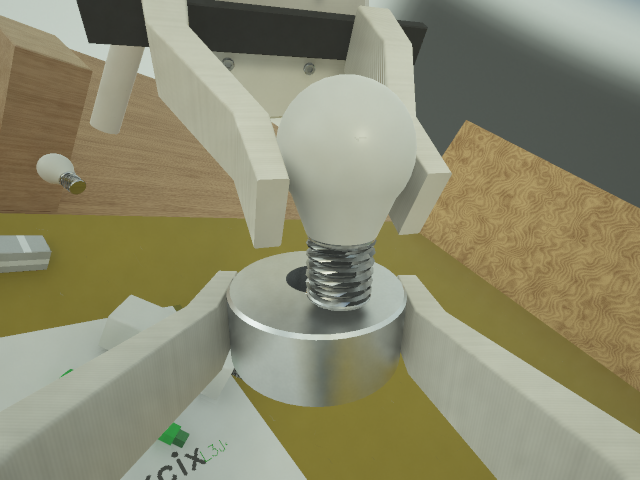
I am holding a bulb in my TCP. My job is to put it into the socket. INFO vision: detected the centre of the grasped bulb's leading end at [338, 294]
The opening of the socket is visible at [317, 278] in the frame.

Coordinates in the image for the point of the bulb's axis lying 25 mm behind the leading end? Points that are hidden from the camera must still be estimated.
[343, 199]

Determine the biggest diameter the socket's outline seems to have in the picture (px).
62

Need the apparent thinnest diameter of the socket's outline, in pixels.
28

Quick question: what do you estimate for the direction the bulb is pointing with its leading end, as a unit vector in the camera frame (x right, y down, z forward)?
[-0.03, 0.94, 0.35]

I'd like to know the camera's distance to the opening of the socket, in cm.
10.6 cm

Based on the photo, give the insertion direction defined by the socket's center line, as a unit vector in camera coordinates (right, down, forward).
[-0.03, 0.94, 0.35]

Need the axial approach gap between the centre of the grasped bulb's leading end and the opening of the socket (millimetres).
2

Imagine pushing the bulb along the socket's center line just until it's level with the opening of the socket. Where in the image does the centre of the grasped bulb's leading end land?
[338, 302]

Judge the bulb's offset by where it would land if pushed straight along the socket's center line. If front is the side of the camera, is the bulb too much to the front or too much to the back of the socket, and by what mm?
Too much to the front, 13 mm.

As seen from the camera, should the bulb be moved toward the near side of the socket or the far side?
far

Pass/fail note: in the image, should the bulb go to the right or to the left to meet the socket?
To the left

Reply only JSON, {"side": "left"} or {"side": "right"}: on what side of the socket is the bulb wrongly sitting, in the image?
{"side": "right"}

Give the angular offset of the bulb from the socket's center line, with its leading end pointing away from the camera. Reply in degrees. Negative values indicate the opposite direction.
0
